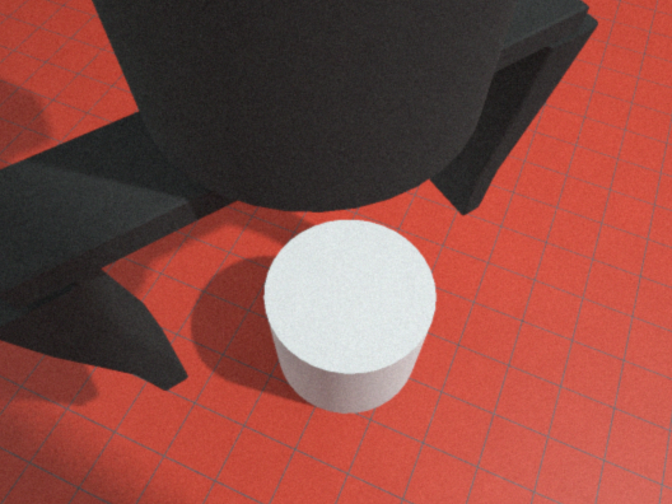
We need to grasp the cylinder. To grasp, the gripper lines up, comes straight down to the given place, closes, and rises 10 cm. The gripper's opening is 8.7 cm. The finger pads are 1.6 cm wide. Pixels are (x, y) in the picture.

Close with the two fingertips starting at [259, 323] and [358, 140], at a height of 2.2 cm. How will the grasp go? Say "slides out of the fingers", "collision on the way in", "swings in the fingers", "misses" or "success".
collision on the way in
